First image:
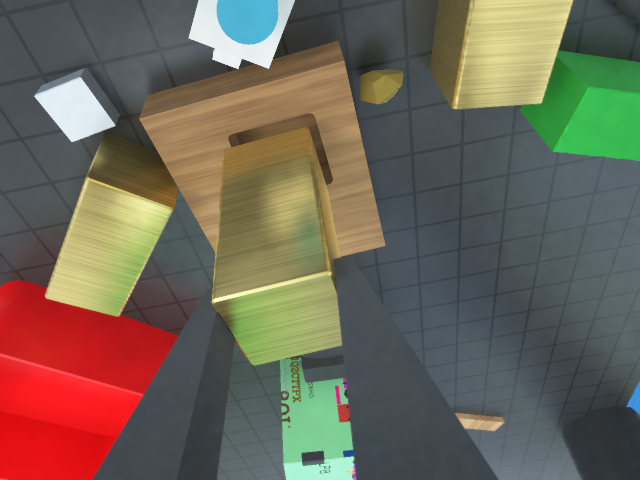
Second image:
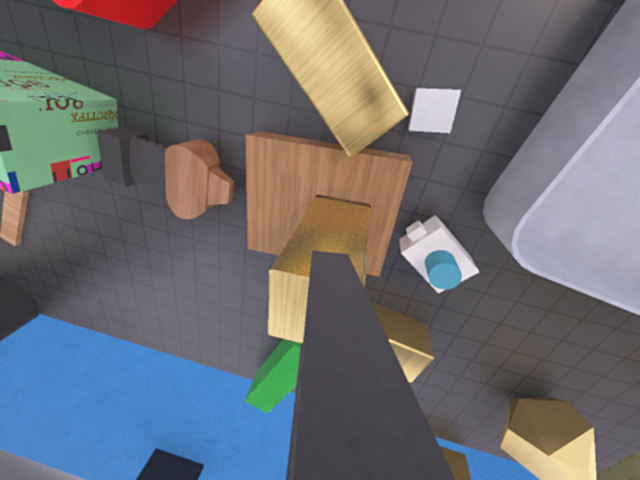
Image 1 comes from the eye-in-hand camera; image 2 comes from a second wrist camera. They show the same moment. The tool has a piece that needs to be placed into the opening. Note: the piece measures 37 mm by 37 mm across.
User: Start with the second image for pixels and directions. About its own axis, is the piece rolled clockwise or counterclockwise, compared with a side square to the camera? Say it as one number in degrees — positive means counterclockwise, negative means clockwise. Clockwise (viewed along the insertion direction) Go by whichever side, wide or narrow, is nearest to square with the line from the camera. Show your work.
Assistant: Across its leading end, its midline runs from [312, 222] to [364, 232]
Square to the camera, that would run from [312, 219] to [363, 234]
So it's rolled about 7° counterclockwise
Answer: 7

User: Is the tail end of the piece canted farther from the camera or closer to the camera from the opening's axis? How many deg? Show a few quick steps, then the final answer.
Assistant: Leading end at [337, 227]
30 mm back along its center line: [330, 249]
If it were straight, that would be at [331, 249]
The difference has a component of 0.5 px farther from the camera
At about 1.48 px/mm, that's 0.5 / 1.48 = 0.3 mm
Its tail end leans asin(0.3 / 30) = 1° that way, so its leading end points closer to the camera
Answer: farther, 1°

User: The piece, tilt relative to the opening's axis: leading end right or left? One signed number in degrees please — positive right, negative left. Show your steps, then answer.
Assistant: Leading end at [337, 227]
30 mm back along its center line: [330, 249]
If it were straight, that would be at [331, 249]
The difference has a component of 0.0 px right
At about 1.74 px/mm, that's 0.0 / 1.74 = 0.0 mm
Its tail end leans asin(0.0 / 30) = 0° that way
Answer: 0

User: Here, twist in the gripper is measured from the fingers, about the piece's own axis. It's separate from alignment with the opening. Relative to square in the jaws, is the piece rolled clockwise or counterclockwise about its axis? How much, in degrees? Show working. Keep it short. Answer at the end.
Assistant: Across its leading end, its midline runs from [312, 222] to [364, 232]
Square in the fingers, that would run from [312, 222] to [364, 232]
So it's rolled about 0°
Answer: 0°

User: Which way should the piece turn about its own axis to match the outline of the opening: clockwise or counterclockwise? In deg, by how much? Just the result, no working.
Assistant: 0°

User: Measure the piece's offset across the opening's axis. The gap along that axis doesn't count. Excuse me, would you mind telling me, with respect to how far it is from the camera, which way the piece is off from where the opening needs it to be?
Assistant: Too near the camera

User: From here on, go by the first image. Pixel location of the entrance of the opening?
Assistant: [282, 160]

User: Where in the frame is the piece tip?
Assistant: [278, 172]

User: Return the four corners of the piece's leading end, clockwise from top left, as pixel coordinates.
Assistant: [224, 149], [306, 127], [327, 193], [252, 212]

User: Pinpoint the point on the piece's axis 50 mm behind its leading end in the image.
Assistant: [283, 252]

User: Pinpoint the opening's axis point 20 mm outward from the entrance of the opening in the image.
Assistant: [284, 187]

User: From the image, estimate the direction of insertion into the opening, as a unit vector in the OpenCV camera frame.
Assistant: [-0.09, -0.68, 0.73]

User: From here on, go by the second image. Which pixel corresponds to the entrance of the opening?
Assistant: [338, 224]

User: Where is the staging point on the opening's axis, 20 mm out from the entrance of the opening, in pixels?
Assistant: [334, 237]

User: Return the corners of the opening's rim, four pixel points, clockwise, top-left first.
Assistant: [314, 193], [371, 204], [360, 253], [309, 242]

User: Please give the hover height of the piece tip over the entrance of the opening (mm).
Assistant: 8.7 mm

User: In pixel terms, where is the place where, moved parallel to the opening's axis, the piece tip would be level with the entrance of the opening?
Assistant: [339, 221]

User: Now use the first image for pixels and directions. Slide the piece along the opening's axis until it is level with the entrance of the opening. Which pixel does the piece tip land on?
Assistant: [277, 161]
